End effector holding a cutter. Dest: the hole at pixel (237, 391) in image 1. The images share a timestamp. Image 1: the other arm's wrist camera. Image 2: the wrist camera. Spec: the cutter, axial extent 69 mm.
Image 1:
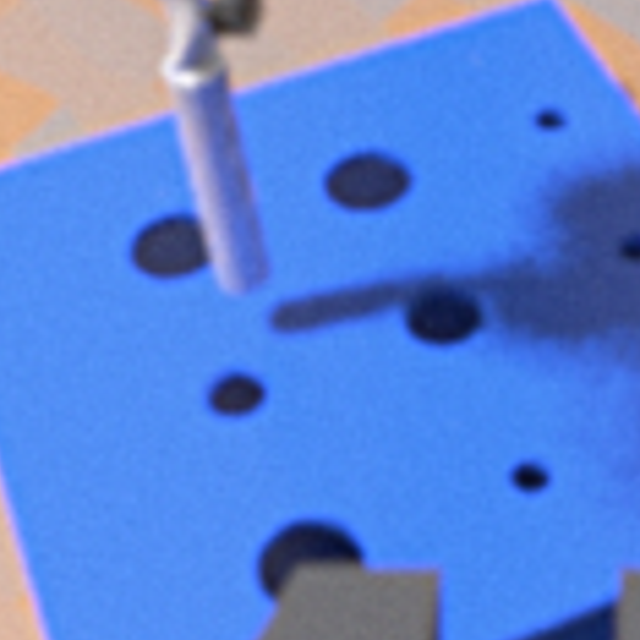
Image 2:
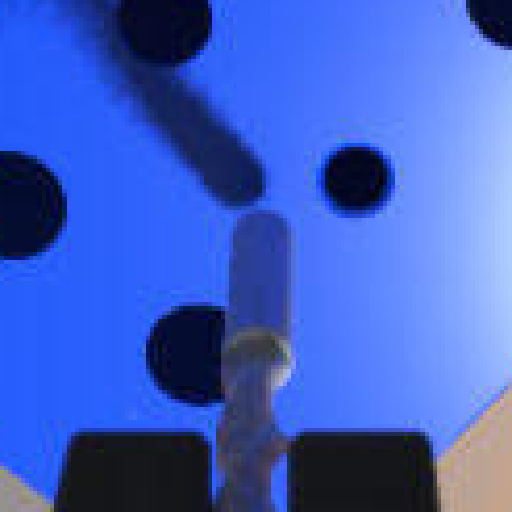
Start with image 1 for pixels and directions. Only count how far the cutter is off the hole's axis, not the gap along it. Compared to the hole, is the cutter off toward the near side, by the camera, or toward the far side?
Toward the far side, 8.5 mm.
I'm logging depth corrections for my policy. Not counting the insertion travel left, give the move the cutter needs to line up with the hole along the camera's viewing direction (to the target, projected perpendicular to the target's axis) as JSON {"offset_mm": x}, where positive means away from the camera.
{"offset_mm": -8.5}
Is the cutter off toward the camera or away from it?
away
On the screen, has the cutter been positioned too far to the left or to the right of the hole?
It has been positioned too far to the right.
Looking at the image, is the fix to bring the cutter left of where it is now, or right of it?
The fix is to bring it left.
